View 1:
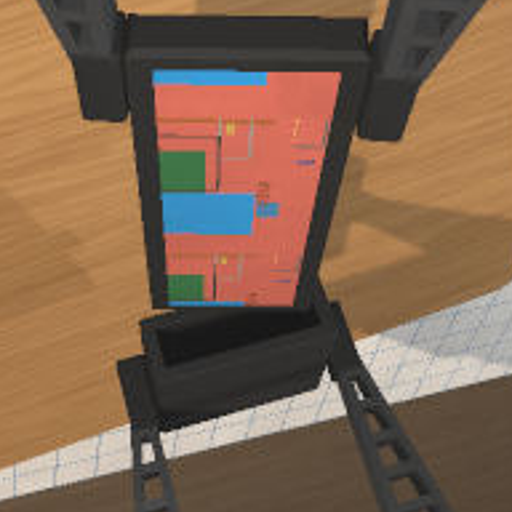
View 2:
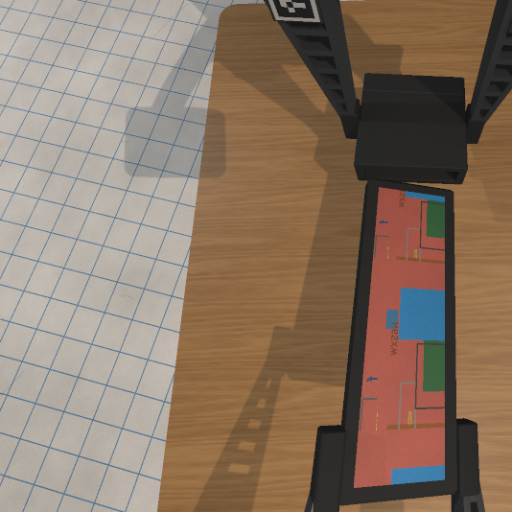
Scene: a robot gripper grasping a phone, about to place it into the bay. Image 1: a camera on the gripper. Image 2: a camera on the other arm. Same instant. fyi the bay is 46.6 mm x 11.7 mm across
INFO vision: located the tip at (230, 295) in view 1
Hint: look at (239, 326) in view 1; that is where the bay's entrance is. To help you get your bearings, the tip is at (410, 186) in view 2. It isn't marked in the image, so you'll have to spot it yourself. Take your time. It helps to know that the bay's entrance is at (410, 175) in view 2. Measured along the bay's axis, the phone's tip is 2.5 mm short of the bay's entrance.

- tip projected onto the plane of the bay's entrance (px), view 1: (230, 298)
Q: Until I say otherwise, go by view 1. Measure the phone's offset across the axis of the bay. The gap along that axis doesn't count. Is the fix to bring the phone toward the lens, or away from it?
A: Toward the lens, 8.2 mm.
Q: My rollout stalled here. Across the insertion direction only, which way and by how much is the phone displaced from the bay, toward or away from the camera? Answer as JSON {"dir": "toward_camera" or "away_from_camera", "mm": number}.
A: {"dir": "away_from_camera", "mm": 8.2}
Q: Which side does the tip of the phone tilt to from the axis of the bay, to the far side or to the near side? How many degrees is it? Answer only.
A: near side, 1°
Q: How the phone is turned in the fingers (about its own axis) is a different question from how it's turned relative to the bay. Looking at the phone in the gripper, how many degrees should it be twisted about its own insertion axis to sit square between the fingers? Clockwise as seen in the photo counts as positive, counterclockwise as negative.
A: 4°
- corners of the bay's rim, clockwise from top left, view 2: (363, 168), (458, 172), (455, 181), (365, 177)
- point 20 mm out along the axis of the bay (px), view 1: (241, 300)
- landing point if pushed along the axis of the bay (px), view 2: (410, 182)
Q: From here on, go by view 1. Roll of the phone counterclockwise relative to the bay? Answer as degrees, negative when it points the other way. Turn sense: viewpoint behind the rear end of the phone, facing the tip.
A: -16
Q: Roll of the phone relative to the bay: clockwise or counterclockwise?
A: clockwise
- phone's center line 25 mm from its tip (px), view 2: (408, 233)
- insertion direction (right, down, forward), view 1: [-0.03, 0.48, 0.87]
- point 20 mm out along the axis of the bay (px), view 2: (409, 213)
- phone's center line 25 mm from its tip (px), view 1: (232, 259)
